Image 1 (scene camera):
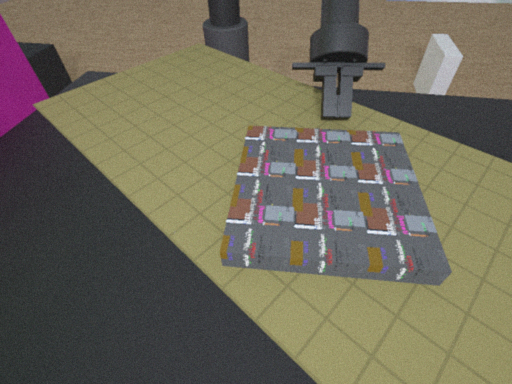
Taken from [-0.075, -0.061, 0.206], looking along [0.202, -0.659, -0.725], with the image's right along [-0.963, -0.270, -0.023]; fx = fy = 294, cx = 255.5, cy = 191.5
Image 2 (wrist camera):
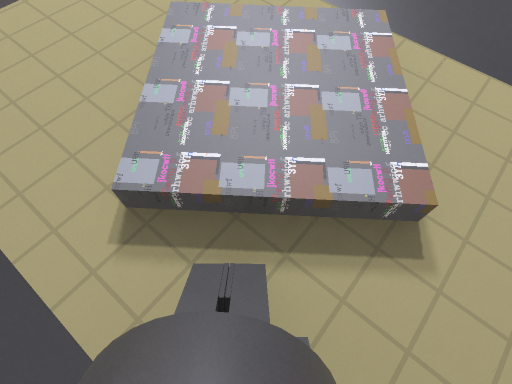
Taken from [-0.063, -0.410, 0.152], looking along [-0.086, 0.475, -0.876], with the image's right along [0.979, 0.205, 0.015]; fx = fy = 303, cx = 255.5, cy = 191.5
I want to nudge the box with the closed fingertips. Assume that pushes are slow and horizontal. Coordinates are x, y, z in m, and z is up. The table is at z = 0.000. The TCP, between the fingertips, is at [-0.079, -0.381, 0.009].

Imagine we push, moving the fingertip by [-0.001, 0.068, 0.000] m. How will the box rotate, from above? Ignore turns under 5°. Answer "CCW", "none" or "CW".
none
